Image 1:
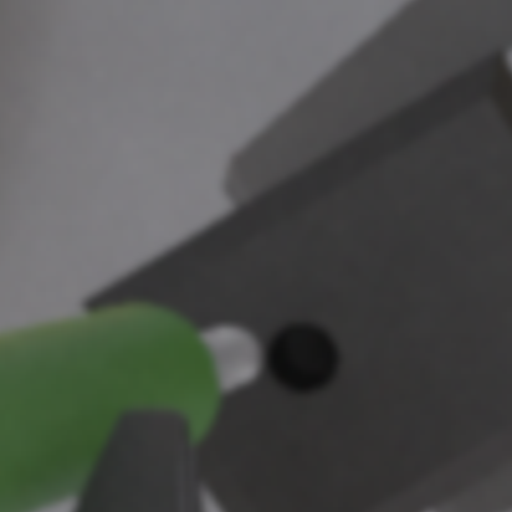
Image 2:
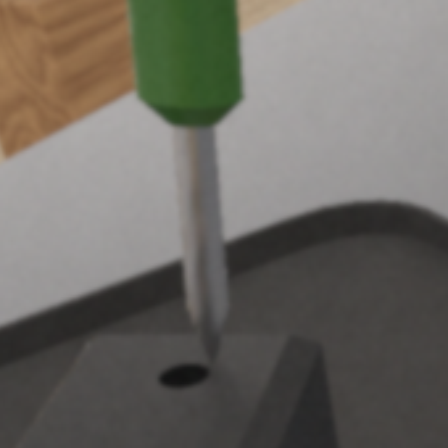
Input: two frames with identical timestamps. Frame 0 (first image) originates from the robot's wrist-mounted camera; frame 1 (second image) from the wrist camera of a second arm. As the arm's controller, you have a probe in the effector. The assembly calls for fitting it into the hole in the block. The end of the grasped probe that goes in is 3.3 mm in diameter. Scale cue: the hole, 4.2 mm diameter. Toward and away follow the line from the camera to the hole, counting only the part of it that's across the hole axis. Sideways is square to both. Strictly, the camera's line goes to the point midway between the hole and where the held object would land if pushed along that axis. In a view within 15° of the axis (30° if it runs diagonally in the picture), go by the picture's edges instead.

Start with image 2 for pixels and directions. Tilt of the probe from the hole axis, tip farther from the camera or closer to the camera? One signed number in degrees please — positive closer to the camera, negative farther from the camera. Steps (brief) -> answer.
If it were straight, the probe would be seen about 62° from end-on
It's seen about 68° from end-on
Its rear end leans 68 - 62 = 6° farther from the camera, so its tip points closer to the camera
Answer: 6
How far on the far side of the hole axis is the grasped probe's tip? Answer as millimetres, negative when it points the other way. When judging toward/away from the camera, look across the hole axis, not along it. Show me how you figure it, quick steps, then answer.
Tip at (212, 361), hole at (184, 375)
Gap along the axis ≈ 0.2 mm
Pushed straight in, it lands at (213, 363)
Its miss has a component of 7.4 px farther from the camera
Scale that way ≈ 5.72 px/mm
Offset = 7.4 / 5.72 = 1.3 mm
Answer: 1.3
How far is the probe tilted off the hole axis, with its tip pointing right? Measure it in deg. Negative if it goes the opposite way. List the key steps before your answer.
Tip at (212, 361)
20 mm back along its center line: (193, 122)
If it were straight, that would be at (163, 132)
The difference has a component of 32.2 px right
At about 13.48 px/mm, that's 32.2 / 13.48 = 2.4 mm
Its rear end leans asin(2.4 / 20) = 7° that way, so its tip points left
Answer: -7
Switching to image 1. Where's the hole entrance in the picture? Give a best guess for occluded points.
(302, 358)
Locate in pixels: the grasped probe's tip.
(253, 349)
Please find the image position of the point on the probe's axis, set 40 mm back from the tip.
(18, 421)
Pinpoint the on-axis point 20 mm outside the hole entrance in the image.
(272, 385)
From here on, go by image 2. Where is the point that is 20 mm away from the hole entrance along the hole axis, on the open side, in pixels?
(130, 145)
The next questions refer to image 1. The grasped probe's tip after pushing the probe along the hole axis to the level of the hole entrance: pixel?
(253, 349)
